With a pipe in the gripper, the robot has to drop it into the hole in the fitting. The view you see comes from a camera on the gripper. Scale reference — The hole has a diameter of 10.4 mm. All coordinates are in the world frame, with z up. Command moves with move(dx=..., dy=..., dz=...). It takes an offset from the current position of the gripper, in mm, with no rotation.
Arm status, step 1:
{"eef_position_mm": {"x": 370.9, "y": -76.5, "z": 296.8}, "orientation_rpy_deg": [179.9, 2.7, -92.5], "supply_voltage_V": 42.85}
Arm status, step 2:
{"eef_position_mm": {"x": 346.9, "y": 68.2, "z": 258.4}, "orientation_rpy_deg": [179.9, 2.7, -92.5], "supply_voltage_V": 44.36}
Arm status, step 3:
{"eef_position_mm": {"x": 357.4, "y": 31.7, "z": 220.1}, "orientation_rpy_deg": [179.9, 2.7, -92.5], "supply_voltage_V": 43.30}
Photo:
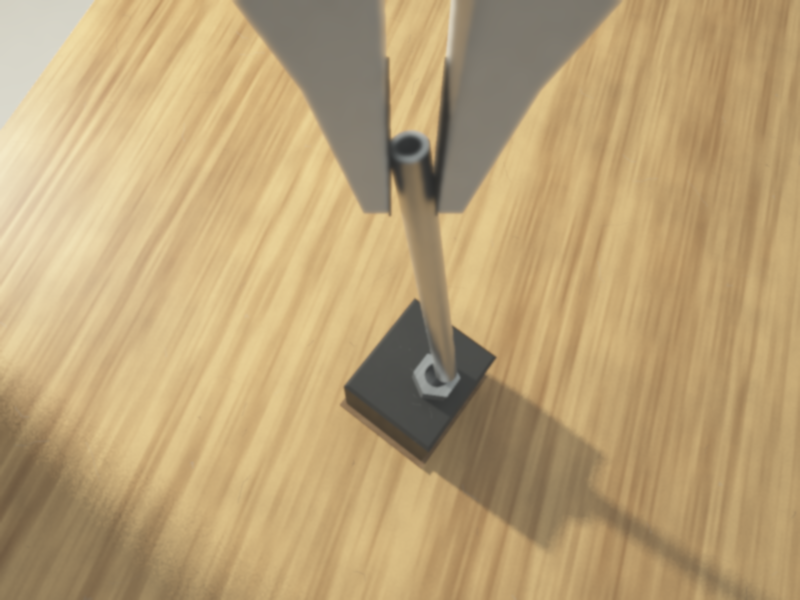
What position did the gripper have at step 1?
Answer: {"x": 370.9, "y": -76.5, "z": 296.8}
